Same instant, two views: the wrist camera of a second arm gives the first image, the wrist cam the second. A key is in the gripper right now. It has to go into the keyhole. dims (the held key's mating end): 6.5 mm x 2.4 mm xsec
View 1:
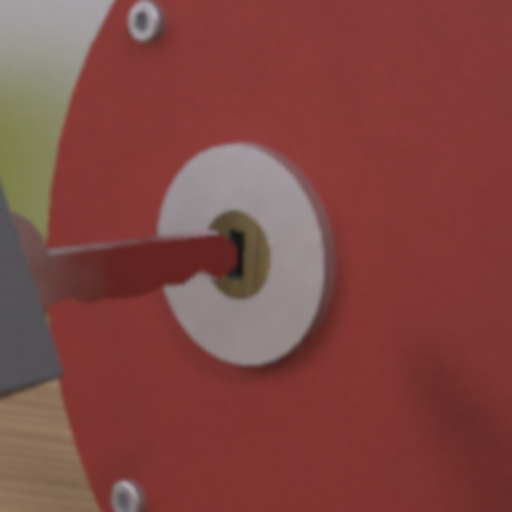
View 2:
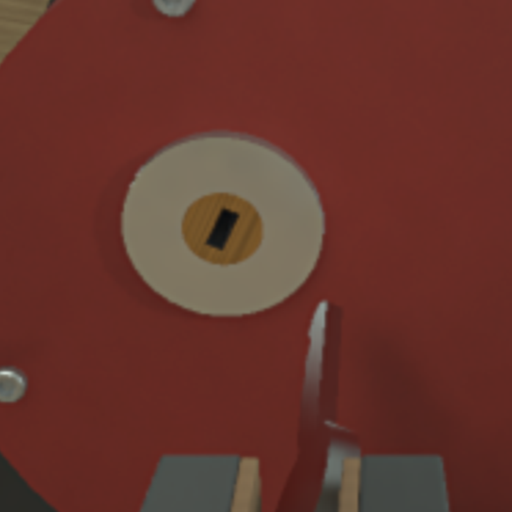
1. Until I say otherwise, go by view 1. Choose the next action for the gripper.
Move the key 17 mm away from the camera. Then slide it straight in.
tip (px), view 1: (229, 255)
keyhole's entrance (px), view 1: (236, 255)
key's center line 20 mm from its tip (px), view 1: (112, 271)
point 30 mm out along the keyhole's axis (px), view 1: (77, 279)
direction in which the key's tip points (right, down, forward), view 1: [0.79, -0.08, 0.61]
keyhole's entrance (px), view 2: (222, 229)
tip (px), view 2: (325, 311)
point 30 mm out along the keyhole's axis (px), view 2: (194, 339)
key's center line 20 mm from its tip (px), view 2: (318, 398)
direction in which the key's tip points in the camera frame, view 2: [-0.01, -0.33, 0.94]
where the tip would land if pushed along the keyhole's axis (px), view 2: (330, 243)
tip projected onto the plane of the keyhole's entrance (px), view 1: (330, 240)

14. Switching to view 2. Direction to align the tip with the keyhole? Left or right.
left

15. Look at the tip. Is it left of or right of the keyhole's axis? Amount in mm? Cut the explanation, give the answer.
17 mm right
